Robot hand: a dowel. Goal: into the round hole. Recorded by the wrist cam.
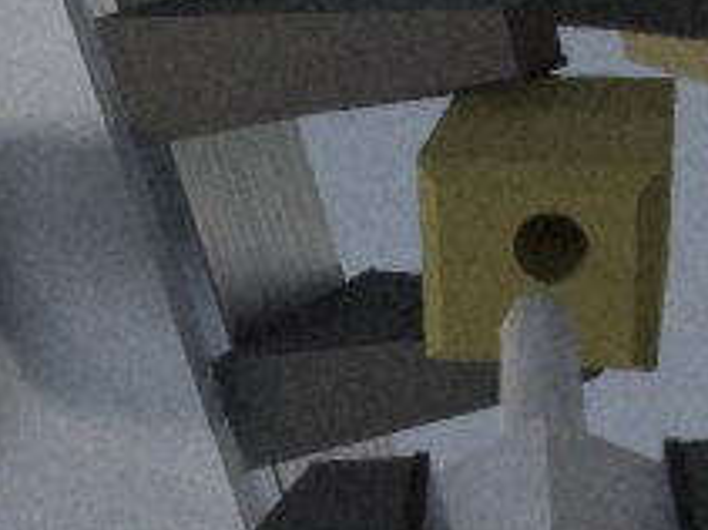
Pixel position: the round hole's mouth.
(551, 248)

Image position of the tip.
(537, 310)

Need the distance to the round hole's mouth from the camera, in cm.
11.5 cm

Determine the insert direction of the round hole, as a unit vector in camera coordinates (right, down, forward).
[0.16, -0.45, 0.88]

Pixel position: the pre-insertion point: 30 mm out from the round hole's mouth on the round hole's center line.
(494, 433)

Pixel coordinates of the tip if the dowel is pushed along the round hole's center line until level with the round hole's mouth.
(550, 266)

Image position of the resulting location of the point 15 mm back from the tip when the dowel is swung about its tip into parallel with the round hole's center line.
(509, 405)

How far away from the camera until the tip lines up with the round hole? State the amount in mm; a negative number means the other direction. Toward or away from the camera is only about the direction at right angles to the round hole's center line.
-1.7

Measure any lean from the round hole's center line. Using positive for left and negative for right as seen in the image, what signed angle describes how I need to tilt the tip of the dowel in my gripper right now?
-9°

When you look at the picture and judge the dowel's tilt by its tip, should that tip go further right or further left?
The tip should go further right.

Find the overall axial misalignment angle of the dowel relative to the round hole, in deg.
9
